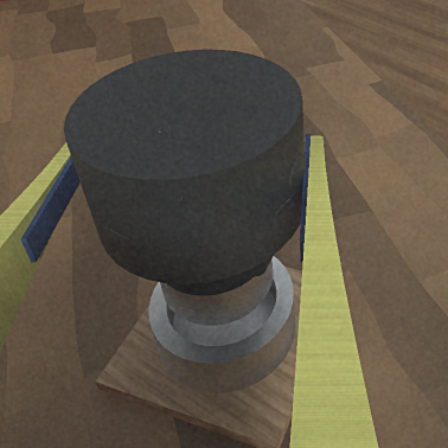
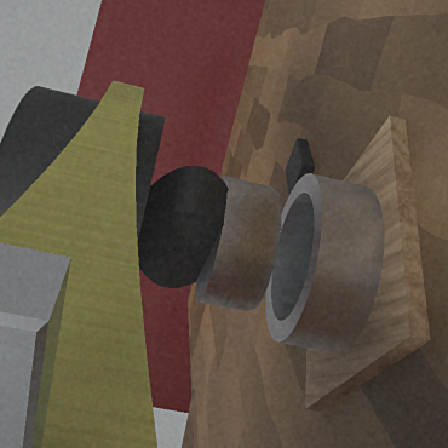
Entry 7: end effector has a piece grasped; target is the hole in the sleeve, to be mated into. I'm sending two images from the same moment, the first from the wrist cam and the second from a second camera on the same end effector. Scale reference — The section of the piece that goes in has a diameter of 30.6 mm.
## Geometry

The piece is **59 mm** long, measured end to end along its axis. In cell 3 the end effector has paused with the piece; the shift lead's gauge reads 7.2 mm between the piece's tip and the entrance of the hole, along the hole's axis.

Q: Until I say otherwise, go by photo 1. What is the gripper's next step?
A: It's lined up and straight, so push it straight in.
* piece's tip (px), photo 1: (219, 280)
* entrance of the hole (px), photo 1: (222, 297)
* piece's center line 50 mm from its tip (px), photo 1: (192, 137)
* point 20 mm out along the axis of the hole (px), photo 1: (213, 249)
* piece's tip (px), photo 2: (262, 249)
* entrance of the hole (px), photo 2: (291, 255)
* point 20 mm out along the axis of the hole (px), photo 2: (211, 238)
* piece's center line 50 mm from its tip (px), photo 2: (55, 204)
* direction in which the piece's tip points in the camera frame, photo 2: [0.96, 0.23, 0.14]
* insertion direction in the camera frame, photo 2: [0.96, 0.23, 0.14]
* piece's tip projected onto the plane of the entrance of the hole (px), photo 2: (291, 255)
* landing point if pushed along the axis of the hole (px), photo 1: (222, 297)
